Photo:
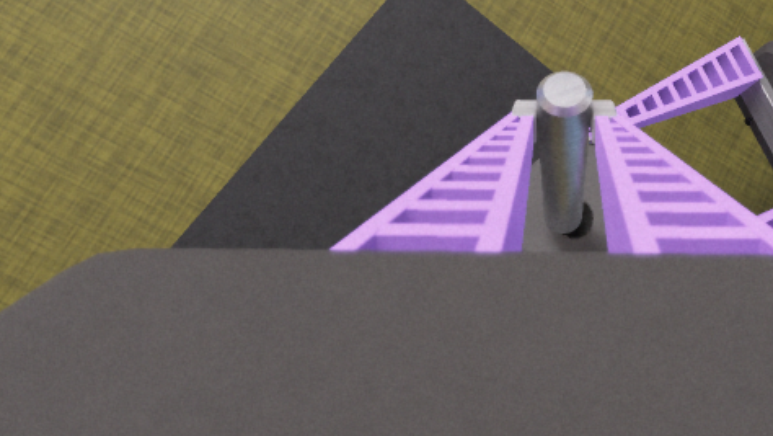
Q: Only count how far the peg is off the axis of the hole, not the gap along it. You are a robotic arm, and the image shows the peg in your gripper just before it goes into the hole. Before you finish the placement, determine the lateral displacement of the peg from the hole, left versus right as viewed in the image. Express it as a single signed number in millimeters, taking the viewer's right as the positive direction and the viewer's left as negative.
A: -5.9 mm
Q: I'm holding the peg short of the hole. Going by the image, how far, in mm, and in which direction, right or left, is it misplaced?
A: 5.9 mm, left
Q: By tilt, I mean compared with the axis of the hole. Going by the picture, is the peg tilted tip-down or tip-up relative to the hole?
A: tip-down
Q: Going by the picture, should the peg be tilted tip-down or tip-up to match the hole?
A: tip-up
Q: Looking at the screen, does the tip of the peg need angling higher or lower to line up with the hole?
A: Higher
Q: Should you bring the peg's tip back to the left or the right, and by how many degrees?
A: The left, 6°
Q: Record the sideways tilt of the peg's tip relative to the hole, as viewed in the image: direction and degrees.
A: Right, 6°
